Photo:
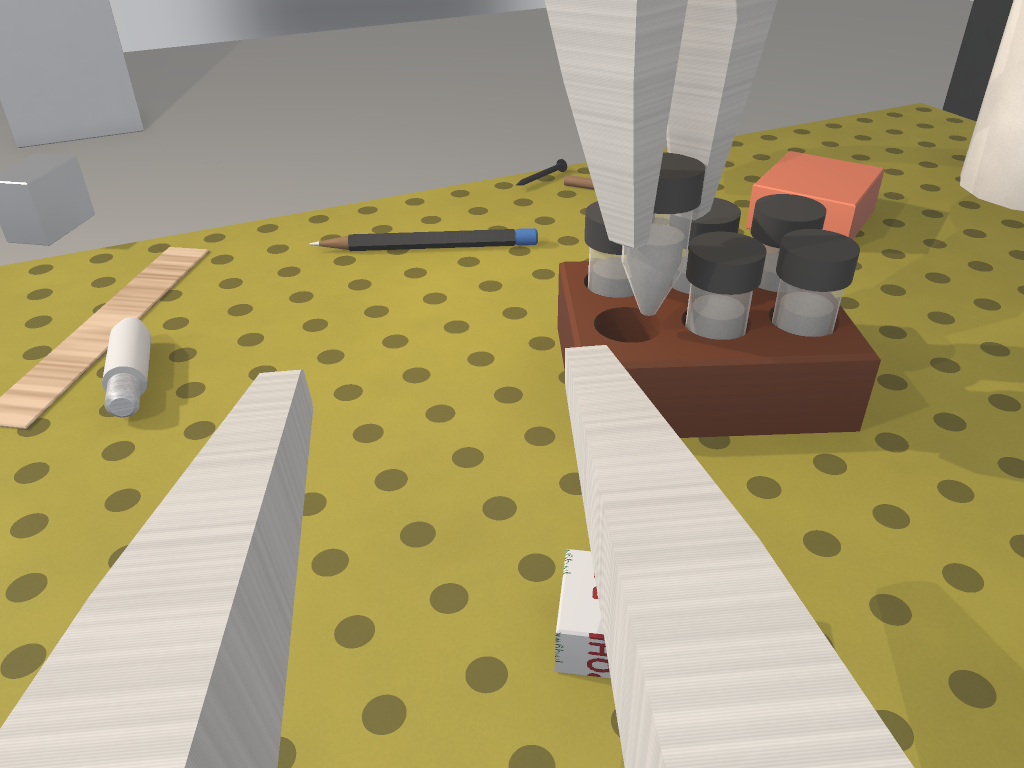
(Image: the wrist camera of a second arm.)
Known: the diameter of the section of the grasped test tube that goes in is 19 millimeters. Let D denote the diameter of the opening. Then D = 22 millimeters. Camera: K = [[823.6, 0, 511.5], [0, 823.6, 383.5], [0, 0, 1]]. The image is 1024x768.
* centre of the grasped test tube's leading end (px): [648, 312]
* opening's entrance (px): [628, 324]
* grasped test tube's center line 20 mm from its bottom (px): [654, 252]
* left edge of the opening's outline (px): [593, 321]
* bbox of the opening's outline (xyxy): [593, 307, 662, 342]
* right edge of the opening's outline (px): [662, 326]
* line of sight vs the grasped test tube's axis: 62.1°
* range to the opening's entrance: 26.7 cm
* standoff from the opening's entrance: 7 mm
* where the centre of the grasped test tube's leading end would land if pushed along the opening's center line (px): [646, 332]
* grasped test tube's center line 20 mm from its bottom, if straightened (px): [653, 253]
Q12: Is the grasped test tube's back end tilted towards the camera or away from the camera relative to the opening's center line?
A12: away
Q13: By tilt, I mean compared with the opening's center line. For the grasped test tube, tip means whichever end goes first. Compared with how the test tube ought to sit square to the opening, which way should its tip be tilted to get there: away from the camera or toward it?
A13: Away from the camera
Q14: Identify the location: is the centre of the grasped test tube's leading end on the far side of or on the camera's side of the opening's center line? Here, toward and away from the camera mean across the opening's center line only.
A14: camera's side
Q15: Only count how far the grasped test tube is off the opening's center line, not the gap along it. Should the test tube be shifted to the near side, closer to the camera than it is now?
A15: No
